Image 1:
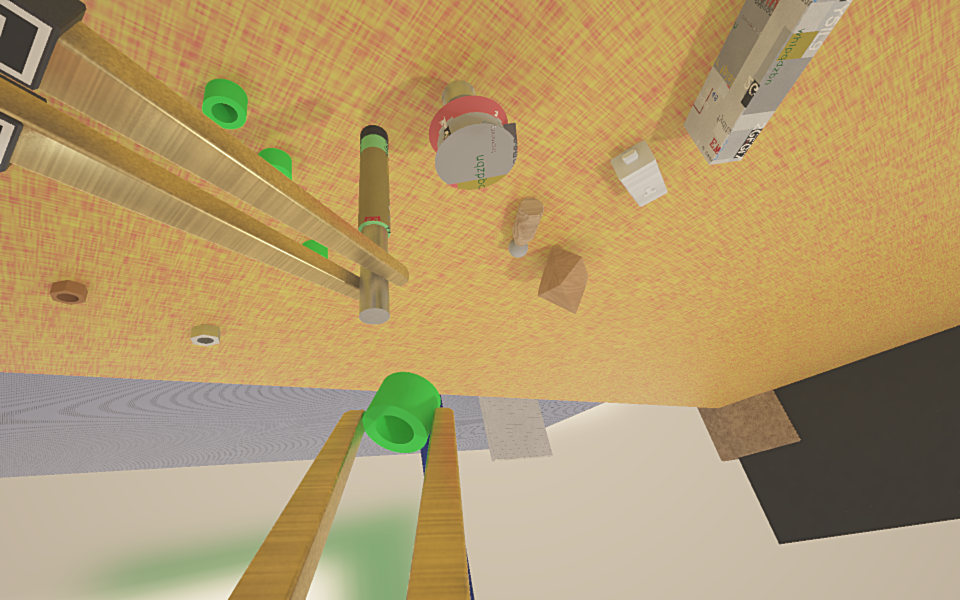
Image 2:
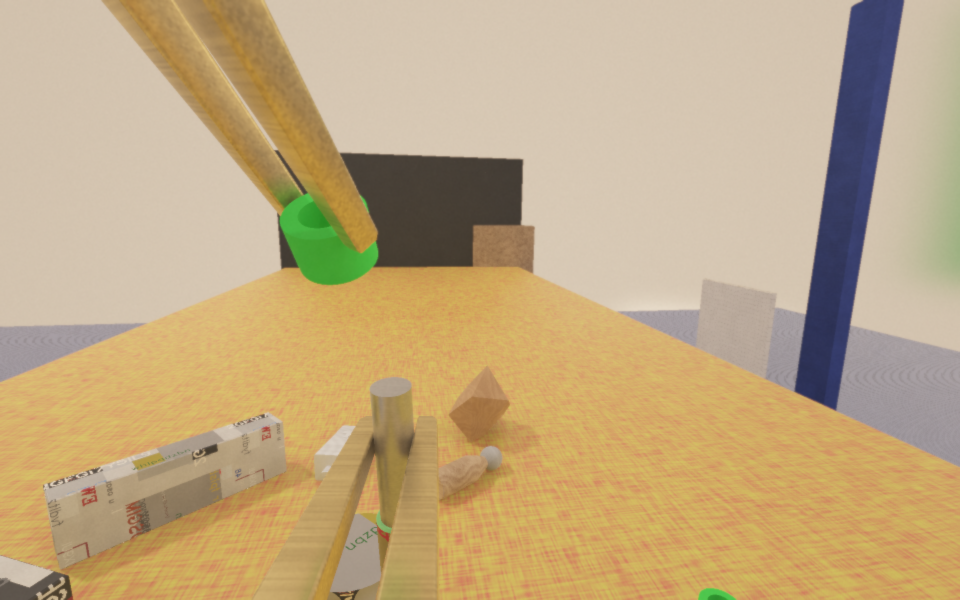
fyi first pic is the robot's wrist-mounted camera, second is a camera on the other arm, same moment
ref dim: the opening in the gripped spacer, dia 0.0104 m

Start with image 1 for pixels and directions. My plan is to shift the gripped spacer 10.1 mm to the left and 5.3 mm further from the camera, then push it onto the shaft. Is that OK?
No. Swing the gripped spacer's tail end 22° to the right and 21° further from the camera, pivoting on its leading end. Then make that move, and guide it straight on.

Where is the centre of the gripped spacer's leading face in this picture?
[411, 394]

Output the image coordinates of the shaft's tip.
[374, 316]

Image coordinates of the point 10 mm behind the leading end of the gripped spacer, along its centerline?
[398, 421]

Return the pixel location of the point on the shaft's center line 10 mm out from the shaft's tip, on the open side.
[374, 343]

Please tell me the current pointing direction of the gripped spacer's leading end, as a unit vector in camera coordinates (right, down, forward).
[0.19, -0.51, 0.83]

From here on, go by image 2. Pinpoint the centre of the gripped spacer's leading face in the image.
[339, 259]

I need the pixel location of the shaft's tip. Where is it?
[390, 386]

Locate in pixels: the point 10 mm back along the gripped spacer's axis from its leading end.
[327, 223]

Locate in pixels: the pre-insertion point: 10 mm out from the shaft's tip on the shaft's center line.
[388, 347]

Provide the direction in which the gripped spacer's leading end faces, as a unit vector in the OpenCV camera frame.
[0.01, 0.68, 0.73]

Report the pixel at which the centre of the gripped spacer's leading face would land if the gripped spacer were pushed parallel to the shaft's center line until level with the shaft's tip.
[351, 378]

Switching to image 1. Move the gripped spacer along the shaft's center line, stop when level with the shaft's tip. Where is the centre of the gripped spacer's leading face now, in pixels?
[406, 306]
